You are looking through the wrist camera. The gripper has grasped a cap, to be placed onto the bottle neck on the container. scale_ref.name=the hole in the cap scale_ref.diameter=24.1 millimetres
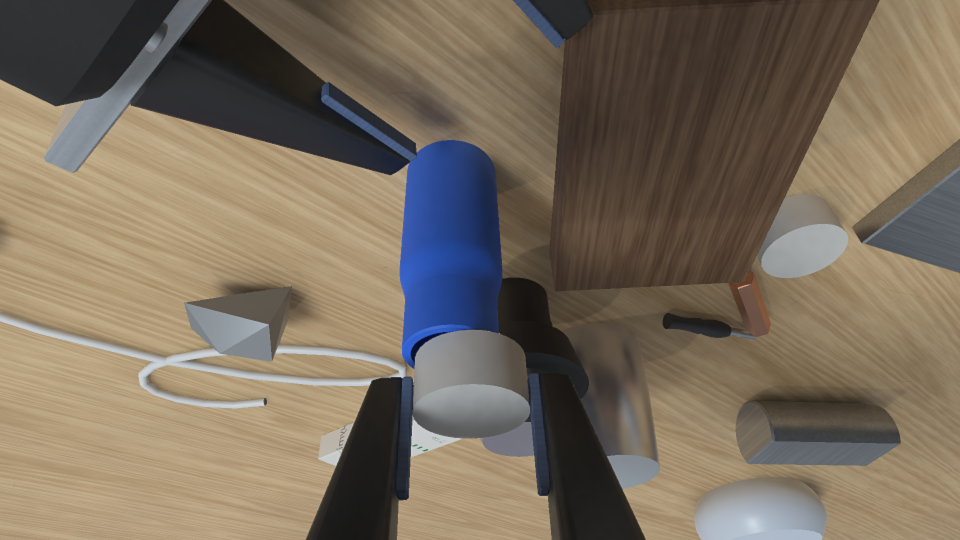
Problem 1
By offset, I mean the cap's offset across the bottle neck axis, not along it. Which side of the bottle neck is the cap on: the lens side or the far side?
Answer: the far side

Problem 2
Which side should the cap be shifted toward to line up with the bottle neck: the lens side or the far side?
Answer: the lens side

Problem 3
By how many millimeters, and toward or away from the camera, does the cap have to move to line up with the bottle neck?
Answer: 2.4 mm toward the camera.

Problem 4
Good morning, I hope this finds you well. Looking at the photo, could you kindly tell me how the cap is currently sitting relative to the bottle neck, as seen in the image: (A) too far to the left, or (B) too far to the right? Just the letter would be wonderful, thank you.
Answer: B

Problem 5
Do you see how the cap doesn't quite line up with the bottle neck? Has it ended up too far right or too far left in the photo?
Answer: It's ended up too far right.
